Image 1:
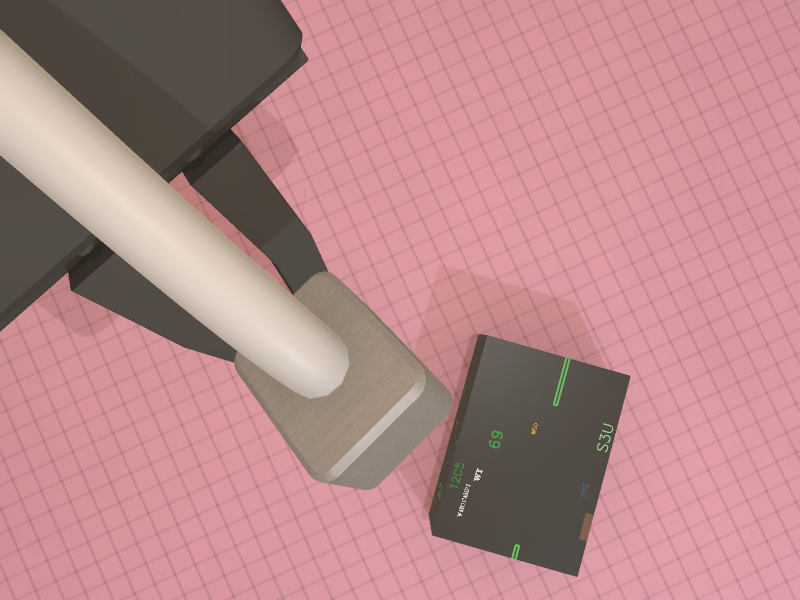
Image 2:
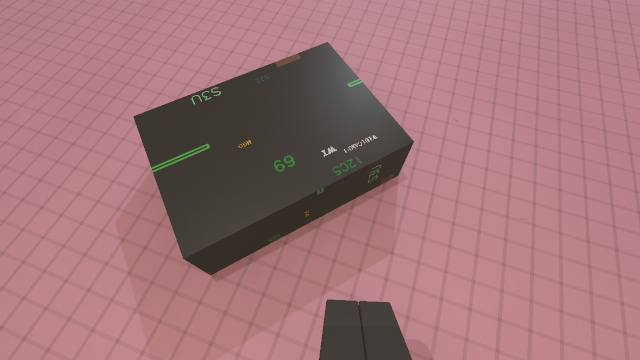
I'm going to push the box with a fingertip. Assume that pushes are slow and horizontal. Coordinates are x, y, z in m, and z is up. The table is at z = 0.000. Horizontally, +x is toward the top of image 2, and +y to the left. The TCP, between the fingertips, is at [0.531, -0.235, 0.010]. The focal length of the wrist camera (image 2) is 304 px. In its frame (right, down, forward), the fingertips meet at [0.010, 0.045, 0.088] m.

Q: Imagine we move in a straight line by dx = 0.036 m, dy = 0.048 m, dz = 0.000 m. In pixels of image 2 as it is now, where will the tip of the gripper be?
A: [210, 217]

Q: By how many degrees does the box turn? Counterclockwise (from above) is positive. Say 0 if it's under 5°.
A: -27

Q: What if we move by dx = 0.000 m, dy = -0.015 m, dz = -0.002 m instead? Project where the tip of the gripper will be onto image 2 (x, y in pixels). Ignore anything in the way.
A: [407, 334]
